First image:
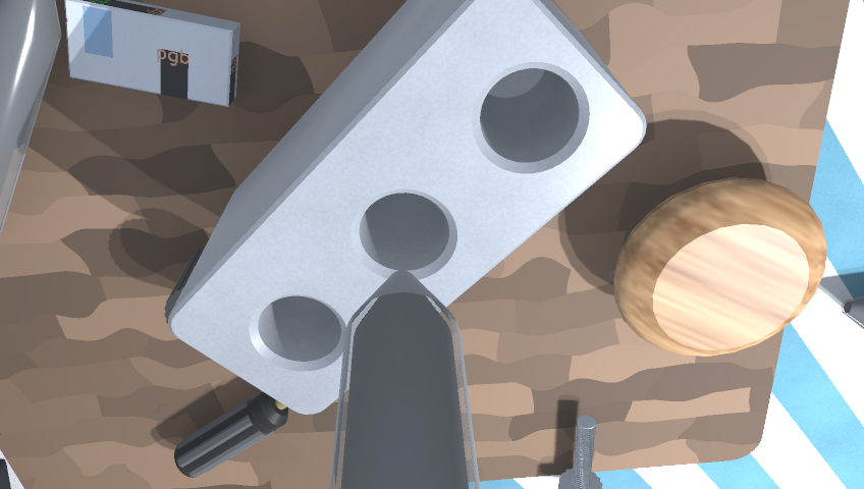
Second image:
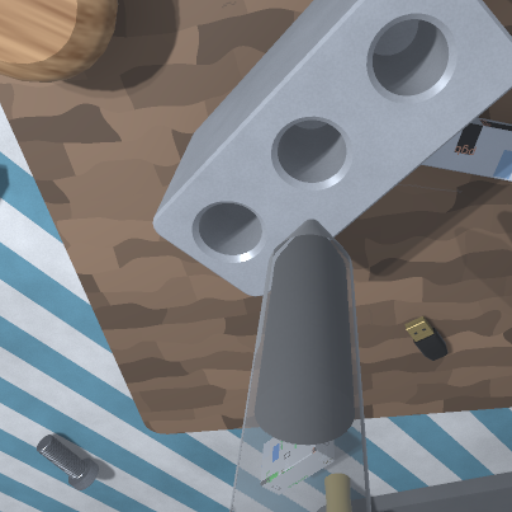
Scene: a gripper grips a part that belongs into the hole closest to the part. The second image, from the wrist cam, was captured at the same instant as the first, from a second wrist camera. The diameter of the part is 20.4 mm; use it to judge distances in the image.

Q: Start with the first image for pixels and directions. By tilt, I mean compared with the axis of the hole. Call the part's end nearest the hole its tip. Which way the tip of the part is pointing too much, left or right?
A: It points too much to the left.

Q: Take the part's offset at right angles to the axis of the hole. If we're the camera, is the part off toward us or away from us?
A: toward us

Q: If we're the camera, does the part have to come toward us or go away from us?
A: away from us
